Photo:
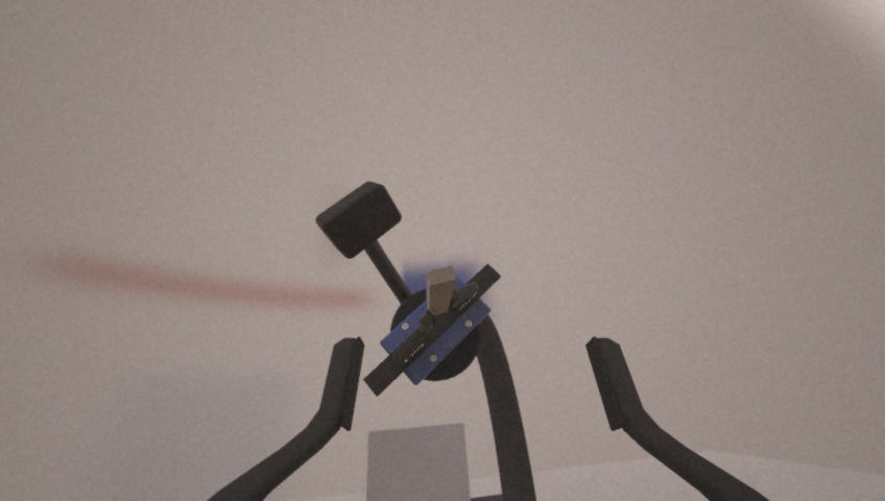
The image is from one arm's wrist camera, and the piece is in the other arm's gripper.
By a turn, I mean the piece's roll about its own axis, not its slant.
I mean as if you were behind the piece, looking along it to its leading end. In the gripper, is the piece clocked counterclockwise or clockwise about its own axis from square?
Counterclockwise
